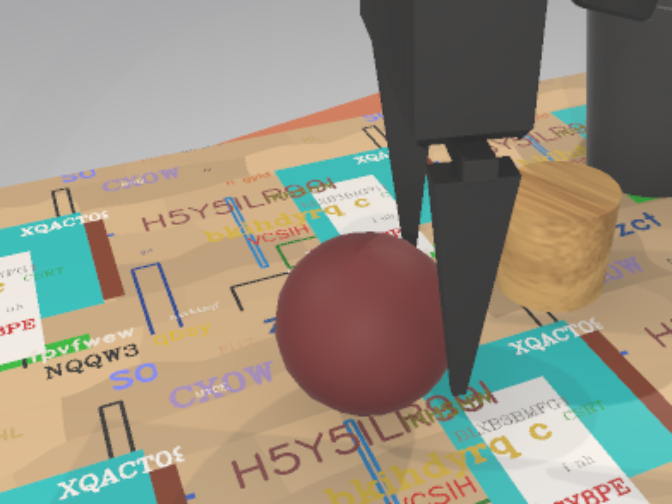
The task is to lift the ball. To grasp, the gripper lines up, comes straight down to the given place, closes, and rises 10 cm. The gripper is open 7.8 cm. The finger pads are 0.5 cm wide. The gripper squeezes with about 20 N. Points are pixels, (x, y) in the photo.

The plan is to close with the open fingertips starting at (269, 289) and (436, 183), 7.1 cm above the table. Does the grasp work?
No
